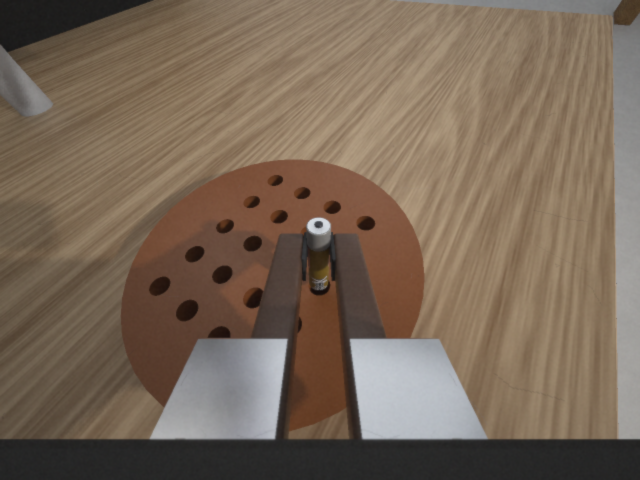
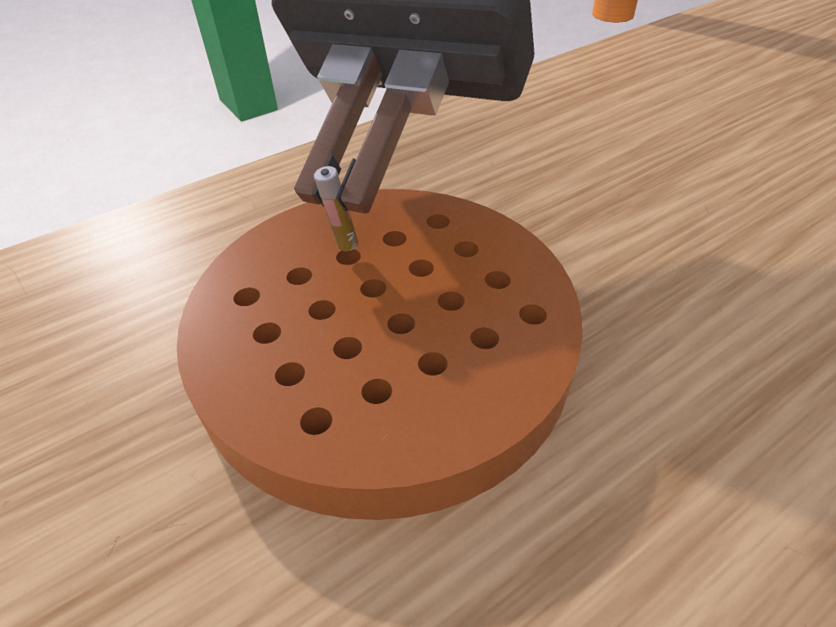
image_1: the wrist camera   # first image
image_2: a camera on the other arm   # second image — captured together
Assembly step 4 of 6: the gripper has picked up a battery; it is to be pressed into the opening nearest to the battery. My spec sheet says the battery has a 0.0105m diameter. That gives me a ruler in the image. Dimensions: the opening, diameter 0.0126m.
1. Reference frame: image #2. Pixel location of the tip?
(348, 244)
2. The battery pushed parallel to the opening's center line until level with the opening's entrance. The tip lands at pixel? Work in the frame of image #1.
(319, 287)
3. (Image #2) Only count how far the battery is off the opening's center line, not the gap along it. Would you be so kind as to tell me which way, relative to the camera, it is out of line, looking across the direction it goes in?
Away from the camera
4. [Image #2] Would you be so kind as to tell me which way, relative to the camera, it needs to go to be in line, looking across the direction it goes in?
Toward the camera
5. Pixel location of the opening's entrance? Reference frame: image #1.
(319, 285)
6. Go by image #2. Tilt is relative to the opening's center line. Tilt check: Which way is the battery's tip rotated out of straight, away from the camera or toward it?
The tip is rotated 4° away from the camera.
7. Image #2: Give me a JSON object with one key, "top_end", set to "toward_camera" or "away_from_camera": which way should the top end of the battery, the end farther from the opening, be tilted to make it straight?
{"top_end": "away_from_camera"}
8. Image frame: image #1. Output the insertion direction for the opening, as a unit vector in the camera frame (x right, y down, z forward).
[0.07, 0.56, 0.82]
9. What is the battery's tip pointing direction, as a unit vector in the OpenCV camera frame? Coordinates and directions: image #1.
[0.00, 0.66, 0.75]
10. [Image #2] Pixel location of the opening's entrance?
(348, 256)
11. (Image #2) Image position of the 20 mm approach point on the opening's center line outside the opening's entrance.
(343, 225)
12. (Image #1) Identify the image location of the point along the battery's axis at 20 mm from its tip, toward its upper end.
(318, 260)
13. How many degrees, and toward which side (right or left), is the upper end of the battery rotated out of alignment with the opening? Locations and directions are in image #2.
7° to the left
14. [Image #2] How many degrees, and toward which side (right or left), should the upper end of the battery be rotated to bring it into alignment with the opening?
7° to the right
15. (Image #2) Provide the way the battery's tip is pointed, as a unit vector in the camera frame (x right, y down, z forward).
[0.13, 0.61, 0.78]
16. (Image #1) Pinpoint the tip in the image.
(318, 282)
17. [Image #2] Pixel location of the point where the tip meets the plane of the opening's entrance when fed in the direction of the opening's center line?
(349, 255)
